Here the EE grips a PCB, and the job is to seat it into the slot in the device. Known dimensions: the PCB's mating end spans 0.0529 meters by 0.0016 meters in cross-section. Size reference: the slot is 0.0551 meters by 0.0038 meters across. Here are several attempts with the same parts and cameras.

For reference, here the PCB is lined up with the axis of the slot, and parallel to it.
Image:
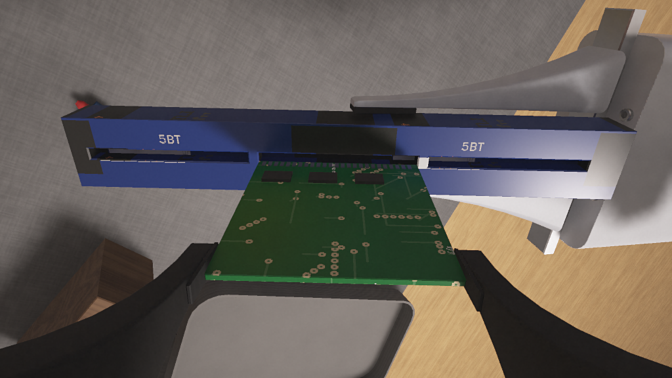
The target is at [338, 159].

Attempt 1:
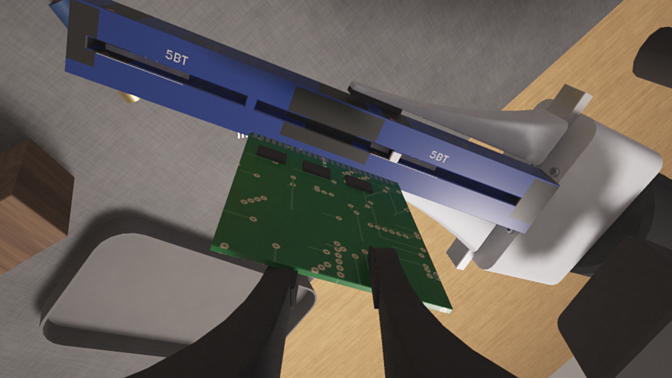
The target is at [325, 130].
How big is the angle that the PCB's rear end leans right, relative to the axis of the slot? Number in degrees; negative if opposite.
3.0
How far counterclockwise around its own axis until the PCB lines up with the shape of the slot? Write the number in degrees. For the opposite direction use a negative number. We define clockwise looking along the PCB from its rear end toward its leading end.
0.9
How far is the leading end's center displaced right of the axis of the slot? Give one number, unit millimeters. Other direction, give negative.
0.5
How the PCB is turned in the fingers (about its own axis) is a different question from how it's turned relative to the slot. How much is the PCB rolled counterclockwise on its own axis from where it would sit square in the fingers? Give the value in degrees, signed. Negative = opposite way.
-21.4
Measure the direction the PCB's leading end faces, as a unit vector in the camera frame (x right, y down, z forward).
[-0.07, -0.49, 0.87]

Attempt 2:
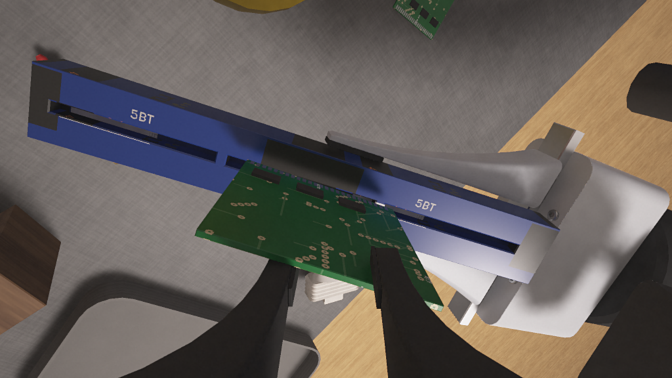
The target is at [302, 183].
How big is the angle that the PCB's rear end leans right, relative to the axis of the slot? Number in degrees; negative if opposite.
1.1
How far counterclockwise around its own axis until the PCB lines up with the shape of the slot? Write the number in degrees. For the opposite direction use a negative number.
2.1
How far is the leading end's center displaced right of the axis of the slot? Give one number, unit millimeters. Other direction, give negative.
6.8
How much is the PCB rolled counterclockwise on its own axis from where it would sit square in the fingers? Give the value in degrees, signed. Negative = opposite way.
-19.3
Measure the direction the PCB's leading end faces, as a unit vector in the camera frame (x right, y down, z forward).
[-0.05, -0.30, 0.95]

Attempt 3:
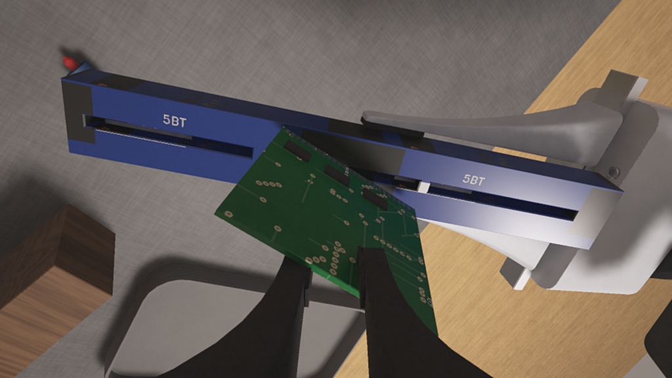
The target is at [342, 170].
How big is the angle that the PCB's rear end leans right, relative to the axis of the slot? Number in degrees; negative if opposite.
-4.6
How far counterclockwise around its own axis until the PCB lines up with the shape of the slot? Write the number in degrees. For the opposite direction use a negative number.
20.5
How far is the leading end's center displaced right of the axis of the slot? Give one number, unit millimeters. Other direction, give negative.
2.7
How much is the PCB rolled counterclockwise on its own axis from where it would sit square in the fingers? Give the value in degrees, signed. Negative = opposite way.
-31.0
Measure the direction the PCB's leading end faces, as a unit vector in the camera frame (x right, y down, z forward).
[0.10, -0.41, 0.90]

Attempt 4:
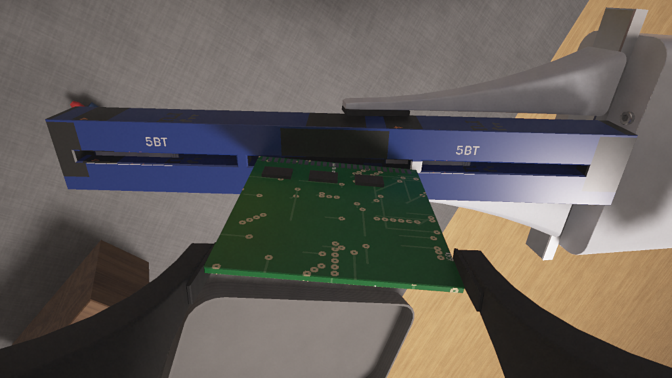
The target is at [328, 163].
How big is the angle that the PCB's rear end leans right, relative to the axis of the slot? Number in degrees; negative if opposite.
0.5
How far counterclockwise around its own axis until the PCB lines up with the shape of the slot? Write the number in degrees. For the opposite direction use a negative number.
3.9
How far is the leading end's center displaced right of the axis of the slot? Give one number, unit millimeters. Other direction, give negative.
3.1
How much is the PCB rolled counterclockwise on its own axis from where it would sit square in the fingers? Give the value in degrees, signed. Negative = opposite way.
-3.9
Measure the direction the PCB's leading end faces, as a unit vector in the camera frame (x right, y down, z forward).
[0.01, -0.45, 0.89]

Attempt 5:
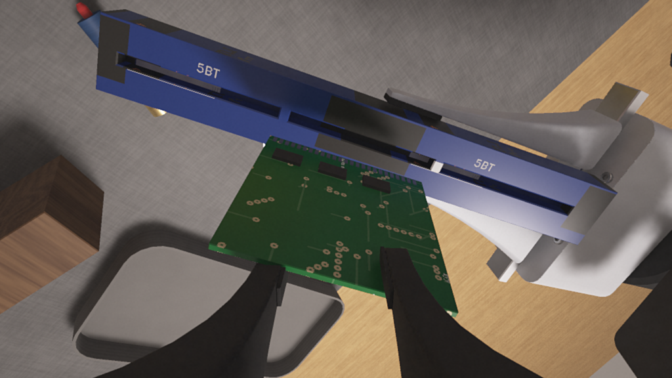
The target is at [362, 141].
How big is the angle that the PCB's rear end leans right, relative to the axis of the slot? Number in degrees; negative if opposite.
-2.7
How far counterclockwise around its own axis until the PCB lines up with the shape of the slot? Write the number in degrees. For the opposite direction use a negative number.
-1.8
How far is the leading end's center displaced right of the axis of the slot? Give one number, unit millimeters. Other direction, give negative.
-6.1
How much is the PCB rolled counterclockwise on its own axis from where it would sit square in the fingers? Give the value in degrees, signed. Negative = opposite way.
-16.1
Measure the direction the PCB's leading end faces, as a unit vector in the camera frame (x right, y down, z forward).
[0.06, -0.48, 0.87]

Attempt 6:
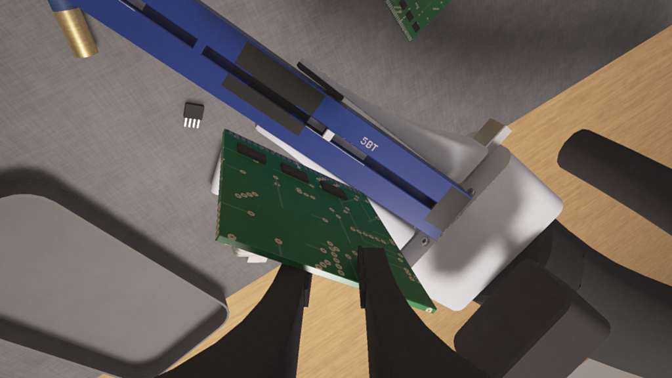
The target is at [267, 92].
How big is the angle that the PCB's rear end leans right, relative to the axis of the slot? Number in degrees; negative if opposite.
9.8
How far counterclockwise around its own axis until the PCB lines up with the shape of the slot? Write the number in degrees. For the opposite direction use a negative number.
-4.5
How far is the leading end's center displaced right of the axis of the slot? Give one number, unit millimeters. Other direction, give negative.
12.6
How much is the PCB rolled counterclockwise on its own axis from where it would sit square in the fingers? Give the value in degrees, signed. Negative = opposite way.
-30.5
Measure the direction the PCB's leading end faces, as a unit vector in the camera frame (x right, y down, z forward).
[-0.23, -0.45, 0.86]

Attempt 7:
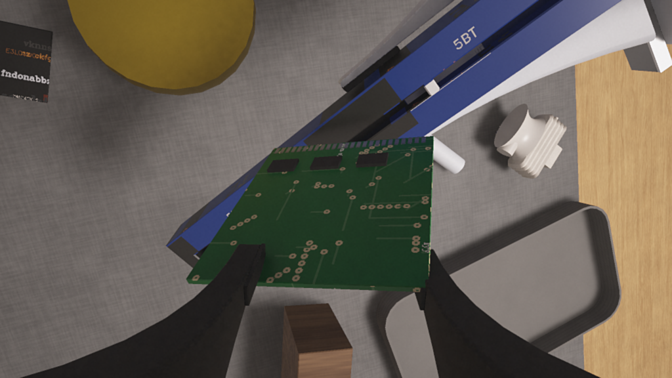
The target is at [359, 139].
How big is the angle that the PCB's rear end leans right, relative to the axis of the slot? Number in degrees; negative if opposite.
-9.5
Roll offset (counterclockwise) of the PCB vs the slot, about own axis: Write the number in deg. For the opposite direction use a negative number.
-28.6
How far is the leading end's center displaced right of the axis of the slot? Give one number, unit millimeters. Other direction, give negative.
-3.4
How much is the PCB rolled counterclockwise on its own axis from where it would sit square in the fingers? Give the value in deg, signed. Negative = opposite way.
12.9
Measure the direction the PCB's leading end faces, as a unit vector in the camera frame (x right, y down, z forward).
[0.21, -0.58, 0.78]
